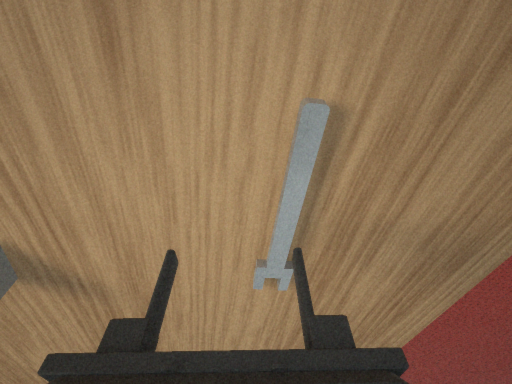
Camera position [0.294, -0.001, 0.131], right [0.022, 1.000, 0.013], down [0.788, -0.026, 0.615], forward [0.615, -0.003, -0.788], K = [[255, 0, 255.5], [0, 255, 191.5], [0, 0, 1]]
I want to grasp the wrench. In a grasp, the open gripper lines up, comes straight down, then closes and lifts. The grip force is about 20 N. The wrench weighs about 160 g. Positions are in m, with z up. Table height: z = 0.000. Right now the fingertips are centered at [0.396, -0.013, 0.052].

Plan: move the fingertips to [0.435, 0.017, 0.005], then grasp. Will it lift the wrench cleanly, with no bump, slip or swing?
Yes
